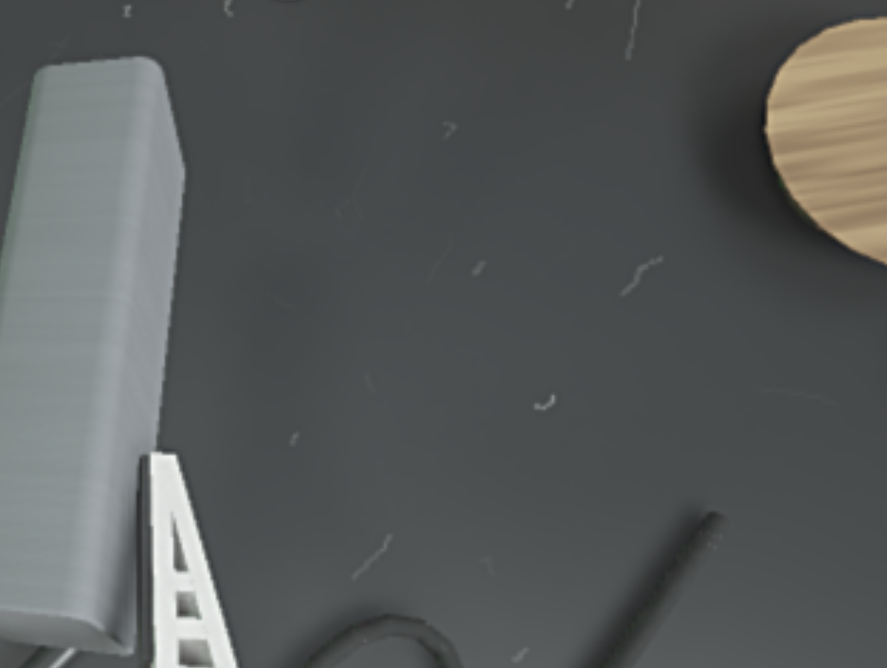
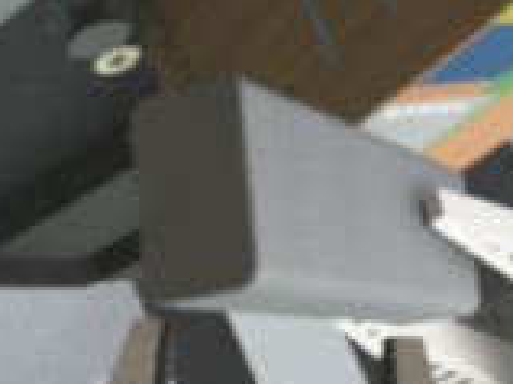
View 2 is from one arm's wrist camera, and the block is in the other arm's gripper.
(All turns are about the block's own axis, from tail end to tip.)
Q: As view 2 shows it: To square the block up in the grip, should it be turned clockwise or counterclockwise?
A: Counterclockwise

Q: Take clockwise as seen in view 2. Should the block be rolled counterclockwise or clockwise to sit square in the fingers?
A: Counterclockwise

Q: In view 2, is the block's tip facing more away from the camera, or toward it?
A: Toward

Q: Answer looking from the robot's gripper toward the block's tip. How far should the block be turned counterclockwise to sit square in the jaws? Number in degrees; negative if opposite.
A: -16.7

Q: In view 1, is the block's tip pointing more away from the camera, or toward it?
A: Away
